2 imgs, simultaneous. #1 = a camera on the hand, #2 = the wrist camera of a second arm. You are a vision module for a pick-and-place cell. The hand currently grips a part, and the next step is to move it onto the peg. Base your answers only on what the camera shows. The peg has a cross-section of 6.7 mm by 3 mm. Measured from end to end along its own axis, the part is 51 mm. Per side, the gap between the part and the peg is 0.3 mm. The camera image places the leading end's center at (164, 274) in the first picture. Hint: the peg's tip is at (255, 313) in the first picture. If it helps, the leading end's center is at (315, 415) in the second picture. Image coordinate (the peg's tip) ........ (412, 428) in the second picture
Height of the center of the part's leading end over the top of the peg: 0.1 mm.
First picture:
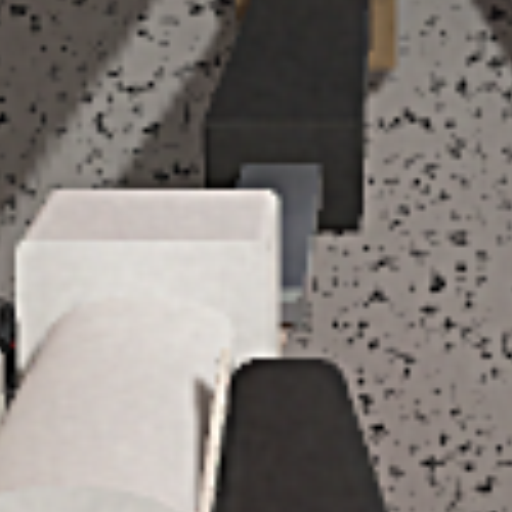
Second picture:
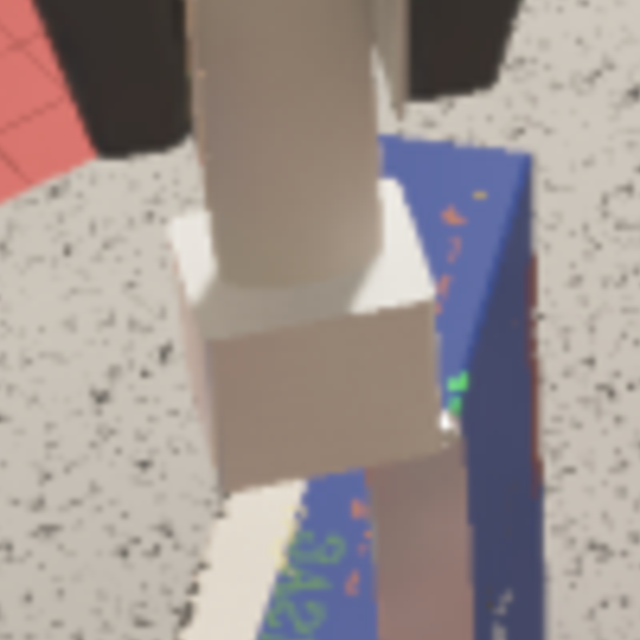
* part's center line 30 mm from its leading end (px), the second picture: (283, 84)
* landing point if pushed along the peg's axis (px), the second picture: (315, 417)
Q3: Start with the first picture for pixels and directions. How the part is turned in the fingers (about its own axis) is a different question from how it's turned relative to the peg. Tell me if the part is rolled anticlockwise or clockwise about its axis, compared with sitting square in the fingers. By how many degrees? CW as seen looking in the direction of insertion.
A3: 0 degrees
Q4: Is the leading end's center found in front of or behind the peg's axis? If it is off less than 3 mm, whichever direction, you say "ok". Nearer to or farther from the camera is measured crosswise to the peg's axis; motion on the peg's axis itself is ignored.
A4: ok
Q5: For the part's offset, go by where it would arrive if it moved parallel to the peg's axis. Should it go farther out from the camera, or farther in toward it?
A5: Farther out from the camera, 1 mm.
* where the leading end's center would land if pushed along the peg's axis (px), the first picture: (164, 273)
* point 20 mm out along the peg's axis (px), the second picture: (397, 214)
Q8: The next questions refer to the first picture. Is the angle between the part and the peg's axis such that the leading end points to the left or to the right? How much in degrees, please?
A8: 0 degrees
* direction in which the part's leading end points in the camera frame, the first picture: [0.00, -0.15, 0.99]
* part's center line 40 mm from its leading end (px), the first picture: (96, 463)
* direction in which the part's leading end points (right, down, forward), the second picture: [0.01, 0.60, 0.80]
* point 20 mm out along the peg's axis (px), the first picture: (238, 400)
